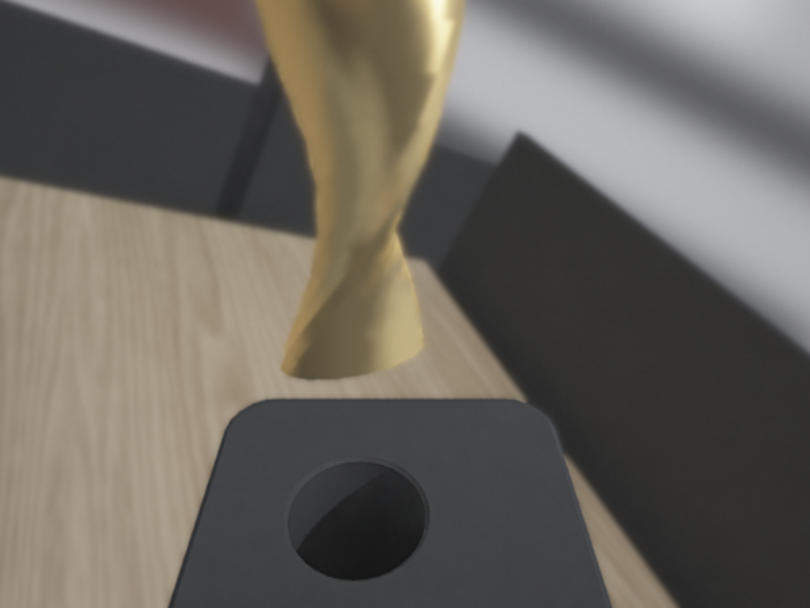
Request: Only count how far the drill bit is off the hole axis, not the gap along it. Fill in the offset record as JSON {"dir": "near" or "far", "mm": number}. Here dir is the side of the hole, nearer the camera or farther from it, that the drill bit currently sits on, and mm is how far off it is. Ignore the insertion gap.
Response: {"dir": "far", "mm": 2.6}
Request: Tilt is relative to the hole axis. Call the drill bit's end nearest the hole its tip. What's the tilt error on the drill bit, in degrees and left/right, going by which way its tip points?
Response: 2° left
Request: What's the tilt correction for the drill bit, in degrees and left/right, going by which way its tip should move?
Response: 2° right
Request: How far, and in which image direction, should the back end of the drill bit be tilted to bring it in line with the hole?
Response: 2° to the left
